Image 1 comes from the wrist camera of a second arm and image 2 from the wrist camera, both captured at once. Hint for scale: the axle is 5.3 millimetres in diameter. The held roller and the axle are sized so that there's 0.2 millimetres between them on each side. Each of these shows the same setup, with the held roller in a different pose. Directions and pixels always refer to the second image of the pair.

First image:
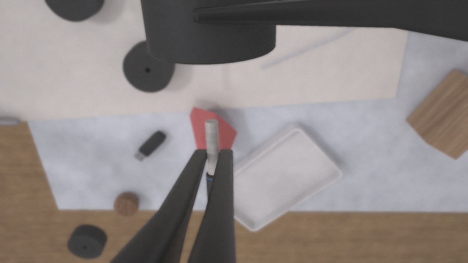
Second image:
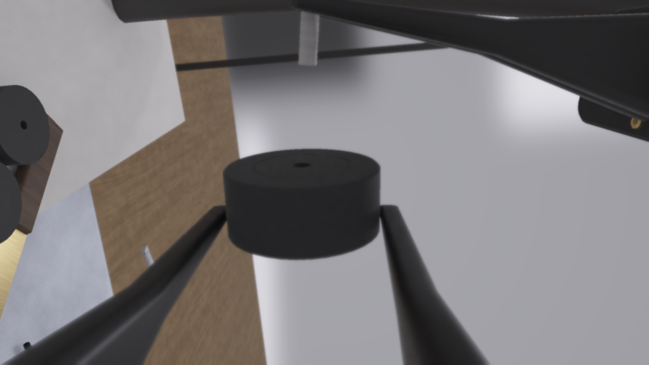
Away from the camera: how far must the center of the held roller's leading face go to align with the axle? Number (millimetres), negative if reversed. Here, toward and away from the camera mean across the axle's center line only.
1.7
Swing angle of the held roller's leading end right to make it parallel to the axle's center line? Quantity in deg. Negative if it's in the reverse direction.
5
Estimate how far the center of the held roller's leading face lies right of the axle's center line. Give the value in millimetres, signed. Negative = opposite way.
0.0
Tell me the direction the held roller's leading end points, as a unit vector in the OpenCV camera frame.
[-0.02, -0.96, -0.29]

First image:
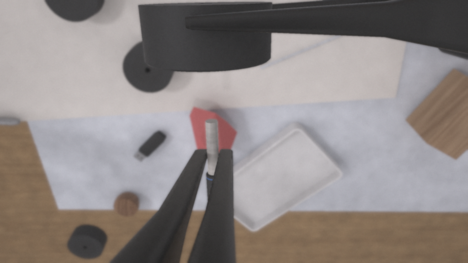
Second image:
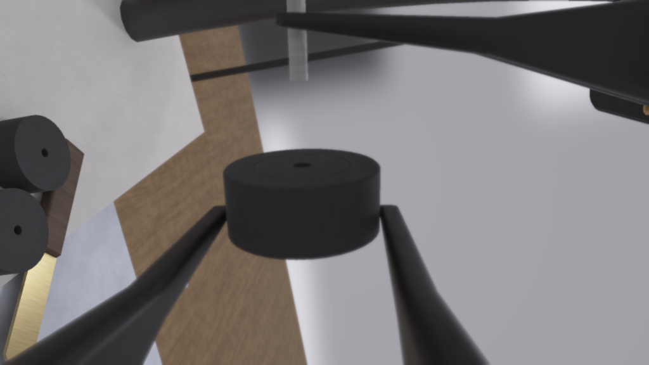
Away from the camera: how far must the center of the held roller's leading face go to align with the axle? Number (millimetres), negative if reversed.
0.0
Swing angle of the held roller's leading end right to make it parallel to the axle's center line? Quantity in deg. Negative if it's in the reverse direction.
0
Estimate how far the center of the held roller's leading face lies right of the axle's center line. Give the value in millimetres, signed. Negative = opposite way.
0.0
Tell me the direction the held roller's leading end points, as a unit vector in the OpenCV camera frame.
[-0.02, -0.96, -0.29]
